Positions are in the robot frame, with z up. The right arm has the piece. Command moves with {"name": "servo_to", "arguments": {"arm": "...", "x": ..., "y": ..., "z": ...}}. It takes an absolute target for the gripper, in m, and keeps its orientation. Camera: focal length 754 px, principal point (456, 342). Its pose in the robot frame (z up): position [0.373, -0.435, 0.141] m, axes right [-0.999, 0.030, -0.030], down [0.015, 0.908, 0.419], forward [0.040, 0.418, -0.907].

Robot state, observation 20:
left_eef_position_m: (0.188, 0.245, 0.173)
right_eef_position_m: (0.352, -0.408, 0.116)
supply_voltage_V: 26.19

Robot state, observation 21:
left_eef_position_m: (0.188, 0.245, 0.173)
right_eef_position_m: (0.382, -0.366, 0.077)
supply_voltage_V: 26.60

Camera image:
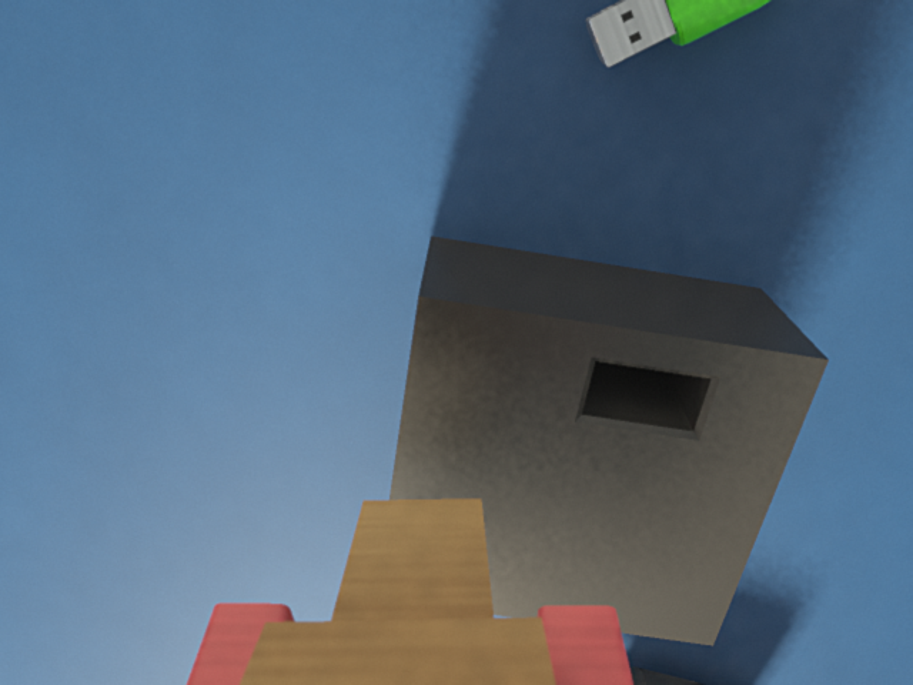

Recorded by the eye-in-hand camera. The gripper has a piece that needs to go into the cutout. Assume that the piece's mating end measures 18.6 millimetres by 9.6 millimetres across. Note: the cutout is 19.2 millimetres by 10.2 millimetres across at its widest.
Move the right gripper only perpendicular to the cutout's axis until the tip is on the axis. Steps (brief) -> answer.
Now at (0.382, -0.366, 0.077)
Move by (-0.037, -0.016, 0.000)
x: 0.382 - 0.037 = 0.345
y: -0.366 - 0.016 = -0.382
z: 0.077 + 0.000 = 0.077
=> {"name": "servo_to", "arguments": {"arm": "right", "x": 0.345, "y": -0.382, "z": 0.077}}
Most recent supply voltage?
26.60 V
